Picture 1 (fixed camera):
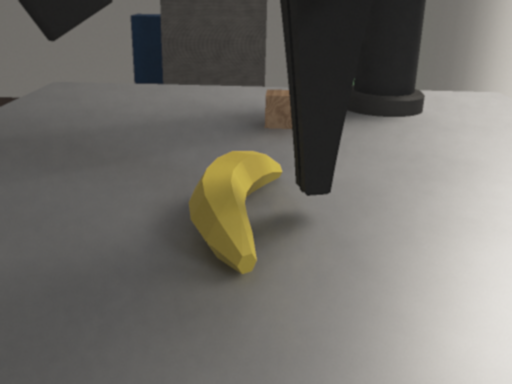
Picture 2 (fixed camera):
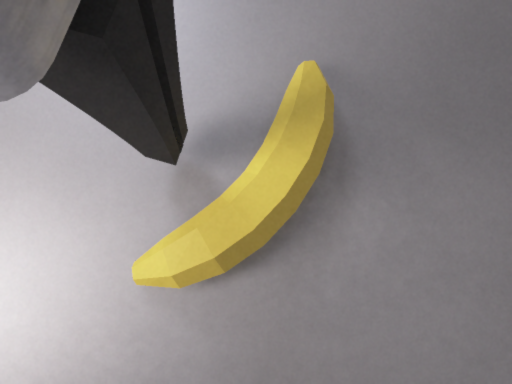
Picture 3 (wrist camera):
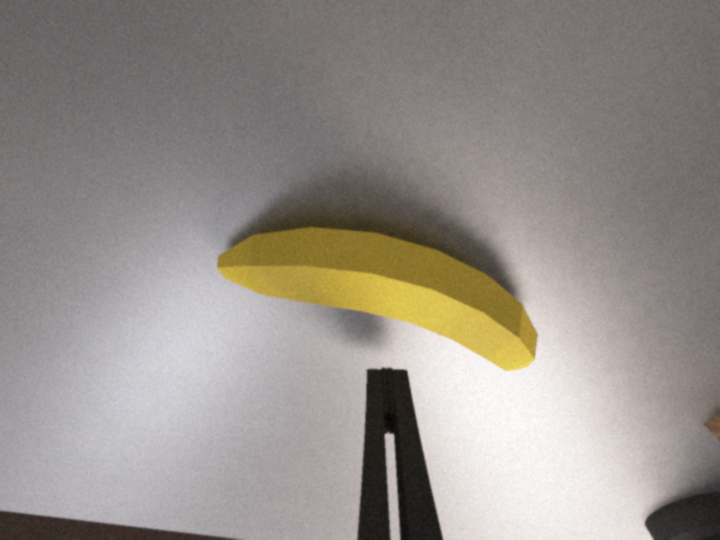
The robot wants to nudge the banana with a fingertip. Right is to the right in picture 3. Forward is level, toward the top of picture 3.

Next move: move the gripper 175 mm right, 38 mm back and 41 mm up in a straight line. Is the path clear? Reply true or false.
true
